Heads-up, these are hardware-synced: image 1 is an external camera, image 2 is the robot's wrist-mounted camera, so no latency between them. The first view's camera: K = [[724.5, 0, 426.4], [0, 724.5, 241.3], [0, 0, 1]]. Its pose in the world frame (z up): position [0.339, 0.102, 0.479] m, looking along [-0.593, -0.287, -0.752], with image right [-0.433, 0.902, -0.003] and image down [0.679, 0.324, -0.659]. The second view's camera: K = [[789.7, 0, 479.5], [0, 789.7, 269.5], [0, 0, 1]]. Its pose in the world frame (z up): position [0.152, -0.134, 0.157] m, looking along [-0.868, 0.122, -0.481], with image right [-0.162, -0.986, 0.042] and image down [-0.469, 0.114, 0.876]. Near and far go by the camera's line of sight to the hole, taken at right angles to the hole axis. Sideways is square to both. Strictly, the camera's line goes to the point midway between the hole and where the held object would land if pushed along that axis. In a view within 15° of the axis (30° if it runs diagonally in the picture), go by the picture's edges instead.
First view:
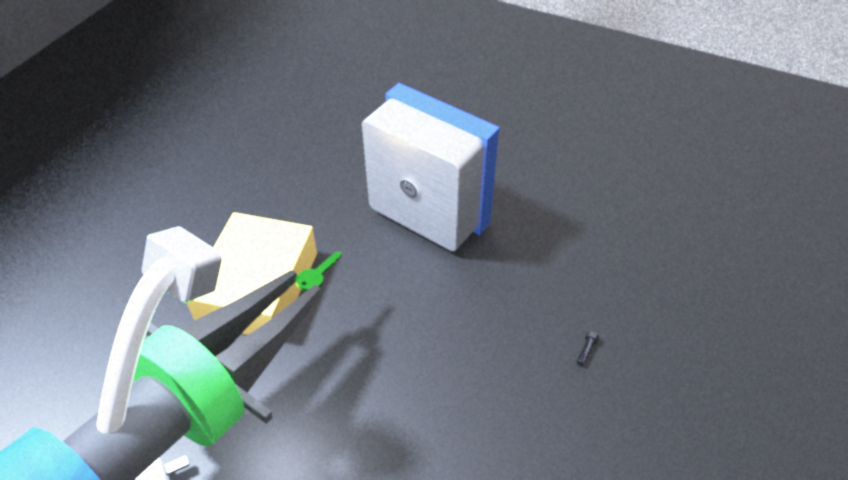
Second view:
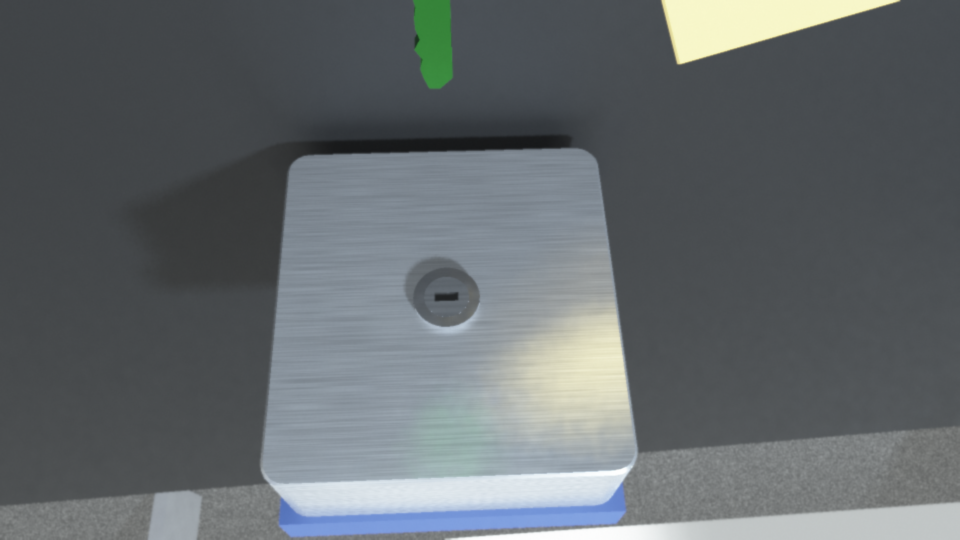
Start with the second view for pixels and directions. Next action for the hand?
Tilt the gripped piece's tail end 5 deg away from the camera, pivoting on its tip. Shift the gripped piece 1 mm away from the camera. Then slide it straight in.

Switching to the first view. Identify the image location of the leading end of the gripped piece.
[340, 253]

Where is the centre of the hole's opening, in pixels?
[408, 188]

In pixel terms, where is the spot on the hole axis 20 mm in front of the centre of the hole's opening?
[394, 203]

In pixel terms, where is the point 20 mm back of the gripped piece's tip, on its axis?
[323, 268]

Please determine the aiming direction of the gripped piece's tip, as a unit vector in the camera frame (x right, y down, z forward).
[0.58, -0.55, 0.60]

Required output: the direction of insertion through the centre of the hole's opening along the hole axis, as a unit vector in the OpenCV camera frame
[0.58, -0.61, 0.53]

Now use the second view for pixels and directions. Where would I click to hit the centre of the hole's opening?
[446, 296]

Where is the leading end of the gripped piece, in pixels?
[434, 82]

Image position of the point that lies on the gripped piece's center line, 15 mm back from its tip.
[431, 25]

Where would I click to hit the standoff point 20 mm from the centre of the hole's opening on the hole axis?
[444, 261]

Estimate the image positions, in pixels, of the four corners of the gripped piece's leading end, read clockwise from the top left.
[429, 76], [440, 76], [440, 88], [429, 88]

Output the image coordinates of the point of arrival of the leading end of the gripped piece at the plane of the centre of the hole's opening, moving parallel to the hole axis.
[446, 298]

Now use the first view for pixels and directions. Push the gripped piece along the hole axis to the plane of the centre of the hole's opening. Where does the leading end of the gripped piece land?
[408, 188]

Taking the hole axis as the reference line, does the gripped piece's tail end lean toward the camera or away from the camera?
Toward

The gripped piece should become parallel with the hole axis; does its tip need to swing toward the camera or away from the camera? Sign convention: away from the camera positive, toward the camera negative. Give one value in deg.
-5

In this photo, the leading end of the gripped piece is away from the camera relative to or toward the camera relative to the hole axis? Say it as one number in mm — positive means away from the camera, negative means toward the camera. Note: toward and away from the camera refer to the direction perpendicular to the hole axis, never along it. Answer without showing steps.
-1
